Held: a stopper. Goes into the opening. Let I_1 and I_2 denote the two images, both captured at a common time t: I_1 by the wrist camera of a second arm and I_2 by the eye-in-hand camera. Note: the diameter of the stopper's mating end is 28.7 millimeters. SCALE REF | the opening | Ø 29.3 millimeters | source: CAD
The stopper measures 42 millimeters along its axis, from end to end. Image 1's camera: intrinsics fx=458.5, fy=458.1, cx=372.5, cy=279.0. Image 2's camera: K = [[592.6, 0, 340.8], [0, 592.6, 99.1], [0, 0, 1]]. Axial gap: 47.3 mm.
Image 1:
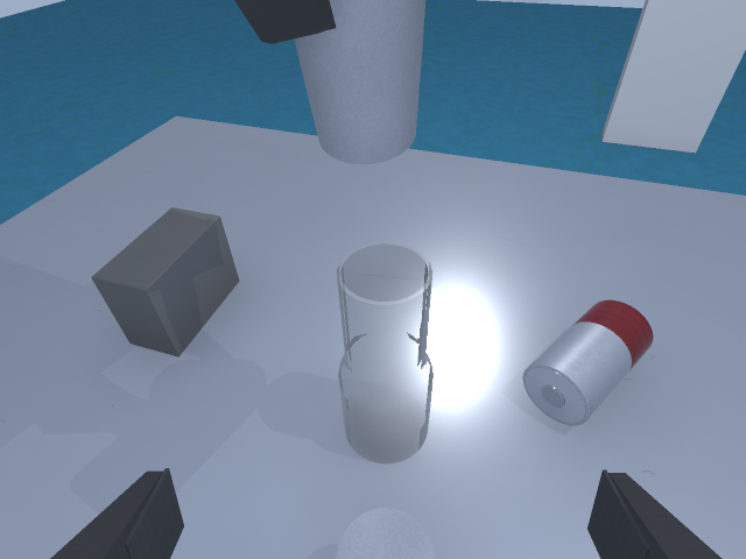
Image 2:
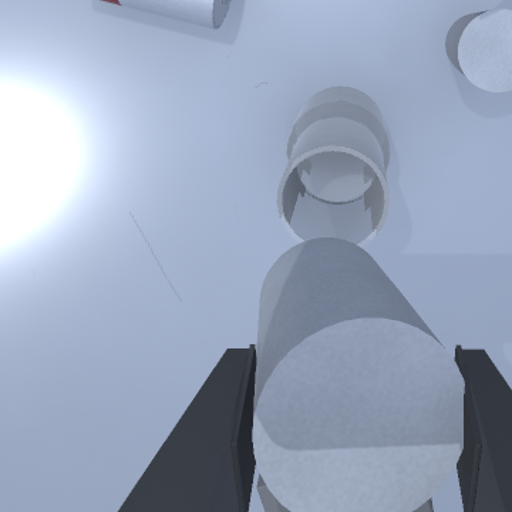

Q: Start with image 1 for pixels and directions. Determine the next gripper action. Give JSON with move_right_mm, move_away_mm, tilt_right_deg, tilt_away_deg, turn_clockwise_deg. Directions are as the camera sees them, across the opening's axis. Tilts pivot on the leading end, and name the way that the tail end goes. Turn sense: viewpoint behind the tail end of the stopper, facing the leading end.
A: {"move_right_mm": 4.3, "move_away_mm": -3.4, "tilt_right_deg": 2, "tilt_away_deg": 11, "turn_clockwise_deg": 0}
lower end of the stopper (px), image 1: [366, 132]
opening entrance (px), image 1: [384, 270]
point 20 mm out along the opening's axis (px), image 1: [383, 221]
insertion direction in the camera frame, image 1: [0.03, 0.74, 0.67]
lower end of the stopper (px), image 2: [323, 300]
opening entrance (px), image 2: [333, 200]
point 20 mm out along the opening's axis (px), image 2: [330, 226]
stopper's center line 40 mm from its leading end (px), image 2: [360, 414]
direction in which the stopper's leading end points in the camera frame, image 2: [-0.16, -0.07, 0.98]
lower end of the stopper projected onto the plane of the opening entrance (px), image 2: [332, 219]
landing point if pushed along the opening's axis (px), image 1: [371, 264]

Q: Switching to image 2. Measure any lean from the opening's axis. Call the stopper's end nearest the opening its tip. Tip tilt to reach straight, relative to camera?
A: 6° toward the camera.
